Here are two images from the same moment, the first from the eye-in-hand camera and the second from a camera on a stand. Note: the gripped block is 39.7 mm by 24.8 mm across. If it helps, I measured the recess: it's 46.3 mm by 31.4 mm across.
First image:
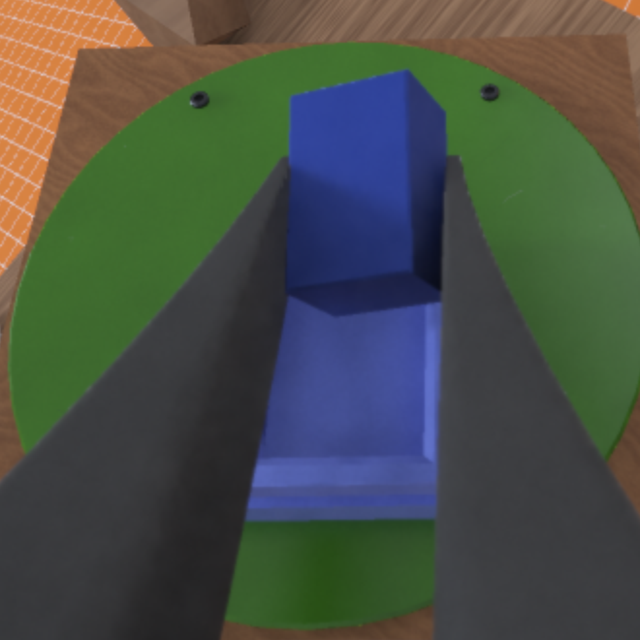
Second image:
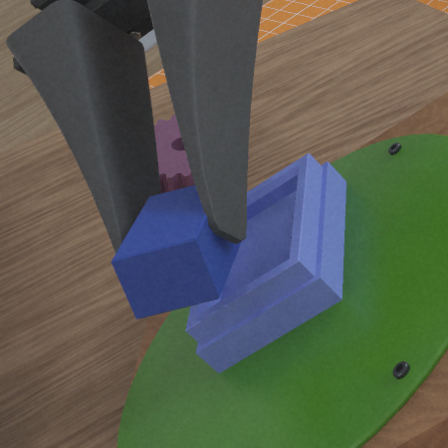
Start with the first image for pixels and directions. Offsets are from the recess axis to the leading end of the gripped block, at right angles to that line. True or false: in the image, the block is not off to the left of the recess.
True

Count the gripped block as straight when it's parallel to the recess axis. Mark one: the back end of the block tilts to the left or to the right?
left

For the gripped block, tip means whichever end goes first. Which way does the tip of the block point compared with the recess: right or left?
Right

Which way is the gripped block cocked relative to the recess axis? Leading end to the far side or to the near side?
far side

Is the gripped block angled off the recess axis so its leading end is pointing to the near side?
no

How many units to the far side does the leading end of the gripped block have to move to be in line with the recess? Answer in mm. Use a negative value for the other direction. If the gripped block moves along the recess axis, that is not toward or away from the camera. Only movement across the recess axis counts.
-18.7

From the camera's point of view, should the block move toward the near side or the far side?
Toward the near side.
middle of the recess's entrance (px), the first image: (345, 338)
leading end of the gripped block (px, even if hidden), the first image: (392, 213)
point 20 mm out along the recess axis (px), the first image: (330, 293)
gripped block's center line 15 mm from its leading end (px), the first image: (358, 187)
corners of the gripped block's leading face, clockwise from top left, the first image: (340, 137), (444, 116), (451, 298), (338, 314)
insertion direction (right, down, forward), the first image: [0.03, 0.51, 0.86]
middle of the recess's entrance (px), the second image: (250, 236)
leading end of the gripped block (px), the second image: (194, 274)
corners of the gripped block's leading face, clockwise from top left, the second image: (172, 252), (244, 233), (218, 298), (139, 319)
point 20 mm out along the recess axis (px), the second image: (208, 195)
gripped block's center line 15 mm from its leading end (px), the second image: (176, 231)
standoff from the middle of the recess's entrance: 10.8 mm
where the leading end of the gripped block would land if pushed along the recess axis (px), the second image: (218, 296)
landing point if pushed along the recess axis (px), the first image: (397, 240)

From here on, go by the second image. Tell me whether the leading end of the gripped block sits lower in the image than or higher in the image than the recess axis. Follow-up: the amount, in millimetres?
19.5 mm lower

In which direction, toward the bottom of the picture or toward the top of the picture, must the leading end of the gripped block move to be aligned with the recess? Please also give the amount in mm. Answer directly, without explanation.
19.5 mm up
